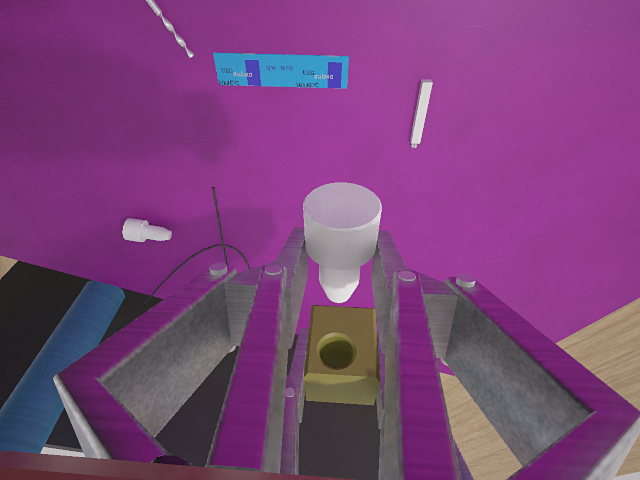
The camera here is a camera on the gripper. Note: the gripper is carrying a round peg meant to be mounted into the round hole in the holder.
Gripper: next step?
It's lined up and straight, so push it straight in.
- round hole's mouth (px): (336, 350)
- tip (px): (338, 292)
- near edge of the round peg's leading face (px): (338, 302)
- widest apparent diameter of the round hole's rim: 34 px
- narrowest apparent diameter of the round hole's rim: 32 px
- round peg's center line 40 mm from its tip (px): (341, 220)
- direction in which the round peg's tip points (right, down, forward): [0.01, 0.73, 0.69]
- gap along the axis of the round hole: 50 mm
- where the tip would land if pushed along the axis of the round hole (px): (336, 351)
